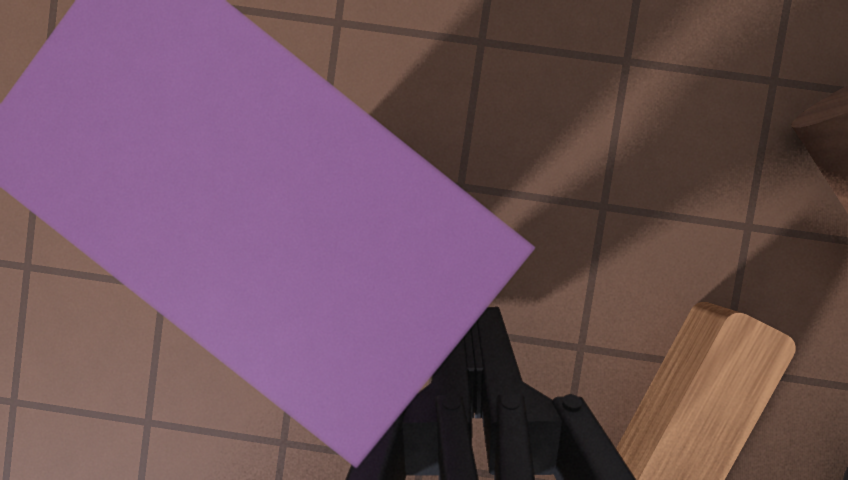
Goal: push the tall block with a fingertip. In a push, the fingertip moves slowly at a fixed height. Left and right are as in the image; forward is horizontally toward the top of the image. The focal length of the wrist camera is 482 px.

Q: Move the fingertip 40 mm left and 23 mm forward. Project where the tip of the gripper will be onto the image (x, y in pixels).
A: (352, 264)

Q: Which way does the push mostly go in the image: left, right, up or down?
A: left

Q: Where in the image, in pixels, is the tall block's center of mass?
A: (351, 210)

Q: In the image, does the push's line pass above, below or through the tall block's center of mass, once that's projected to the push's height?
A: Below it

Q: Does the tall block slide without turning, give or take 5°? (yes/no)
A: no

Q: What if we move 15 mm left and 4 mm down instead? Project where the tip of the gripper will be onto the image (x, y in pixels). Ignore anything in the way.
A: (425, 327)

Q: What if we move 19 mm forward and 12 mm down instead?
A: (466, 270)
